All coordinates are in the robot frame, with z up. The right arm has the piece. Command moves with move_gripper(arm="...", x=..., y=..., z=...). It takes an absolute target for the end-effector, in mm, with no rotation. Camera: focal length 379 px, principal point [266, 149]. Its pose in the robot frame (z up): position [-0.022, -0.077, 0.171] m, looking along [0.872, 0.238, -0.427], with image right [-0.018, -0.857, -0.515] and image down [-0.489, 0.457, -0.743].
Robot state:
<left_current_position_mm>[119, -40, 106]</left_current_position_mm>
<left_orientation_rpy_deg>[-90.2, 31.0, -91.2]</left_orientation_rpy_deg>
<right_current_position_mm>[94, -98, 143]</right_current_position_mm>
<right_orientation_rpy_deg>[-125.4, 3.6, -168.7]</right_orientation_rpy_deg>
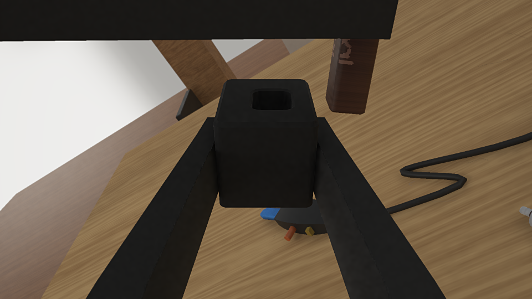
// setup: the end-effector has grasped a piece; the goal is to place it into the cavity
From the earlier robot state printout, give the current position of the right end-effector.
[94, -98, 143]
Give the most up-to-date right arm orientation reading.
[-125.4, 3.6, -168.7]
